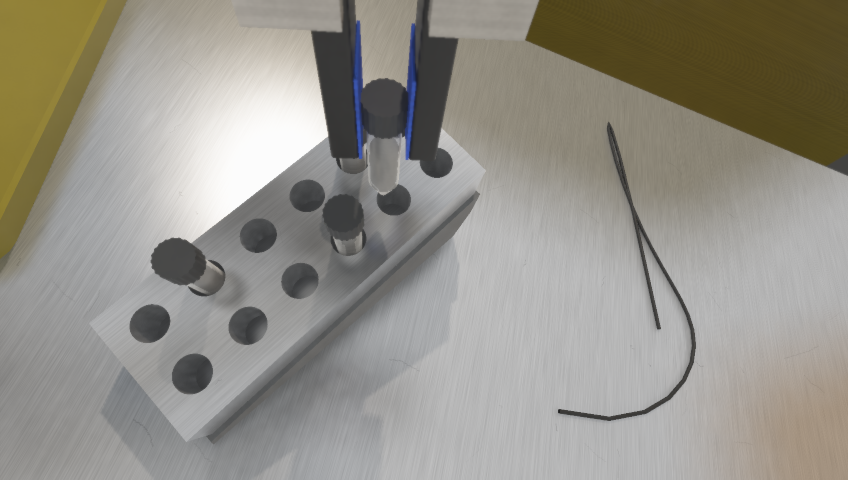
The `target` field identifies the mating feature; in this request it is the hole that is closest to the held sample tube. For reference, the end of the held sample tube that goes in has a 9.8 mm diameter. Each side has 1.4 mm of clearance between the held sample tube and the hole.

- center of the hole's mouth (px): (393, 199)
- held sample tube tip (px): (383, 192)
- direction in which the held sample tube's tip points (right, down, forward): [-0.08, 0.40, 0.91]
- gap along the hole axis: 12 mm
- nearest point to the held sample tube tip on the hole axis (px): (394, 187)
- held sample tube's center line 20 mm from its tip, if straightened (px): (383, 166)
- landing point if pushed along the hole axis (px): (383, 204)

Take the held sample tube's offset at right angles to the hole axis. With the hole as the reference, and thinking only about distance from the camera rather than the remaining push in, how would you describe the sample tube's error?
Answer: Closer to the camera than the target

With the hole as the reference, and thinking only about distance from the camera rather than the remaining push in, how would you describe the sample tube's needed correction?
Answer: Further from the camera

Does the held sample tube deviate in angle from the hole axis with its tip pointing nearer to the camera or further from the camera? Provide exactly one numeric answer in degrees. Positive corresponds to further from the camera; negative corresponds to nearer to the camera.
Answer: -7

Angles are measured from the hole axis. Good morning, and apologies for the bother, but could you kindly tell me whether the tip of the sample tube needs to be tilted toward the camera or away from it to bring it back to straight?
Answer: Away
